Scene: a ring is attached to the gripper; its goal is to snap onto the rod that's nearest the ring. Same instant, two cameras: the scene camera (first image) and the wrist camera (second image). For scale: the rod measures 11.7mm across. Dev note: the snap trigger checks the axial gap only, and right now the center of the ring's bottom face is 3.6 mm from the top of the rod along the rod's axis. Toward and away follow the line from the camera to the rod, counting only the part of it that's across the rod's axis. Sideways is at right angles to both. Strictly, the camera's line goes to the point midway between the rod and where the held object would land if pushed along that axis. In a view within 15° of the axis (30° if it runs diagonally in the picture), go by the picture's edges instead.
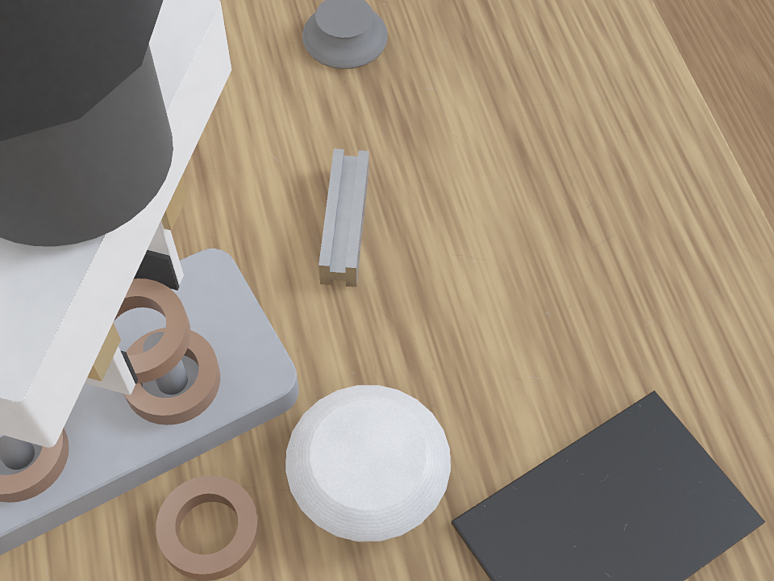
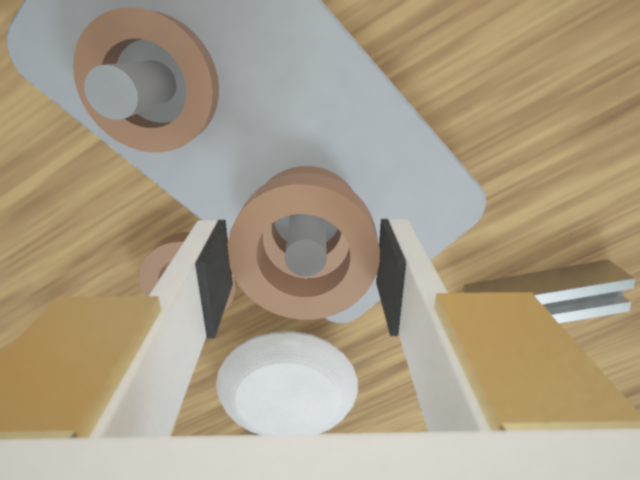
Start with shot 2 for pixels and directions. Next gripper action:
Swing the ring's tail end 3.5° to the right, pivoting on its leading end. Move the ring 7 mm away from the viewer. Then guide it straight on.

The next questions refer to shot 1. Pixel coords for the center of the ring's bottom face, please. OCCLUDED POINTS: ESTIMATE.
(139,336)

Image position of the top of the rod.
(159,346)

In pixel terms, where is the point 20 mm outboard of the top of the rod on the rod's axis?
(149,319)

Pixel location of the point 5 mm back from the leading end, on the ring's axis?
(136,330)

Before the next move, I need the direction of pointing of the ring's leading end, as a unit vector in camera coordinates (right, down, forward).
[0.00, 0.45, 0.89]

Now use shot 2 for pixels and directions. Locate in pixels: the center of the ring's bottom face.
(306,241)

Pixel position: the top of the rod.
(305,258)

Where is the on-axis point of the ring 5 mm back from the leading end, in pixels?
(304,249)

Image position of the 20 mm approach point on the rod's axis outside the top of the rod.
(304,299)

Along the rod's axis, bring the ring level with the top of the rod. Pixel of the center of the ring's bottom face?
(306,235)

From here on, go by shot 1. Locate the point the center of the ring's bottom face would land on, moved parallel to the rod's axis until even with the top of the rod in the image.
(141,340)

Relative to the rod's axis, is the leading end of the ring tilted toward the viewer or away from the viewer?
Away
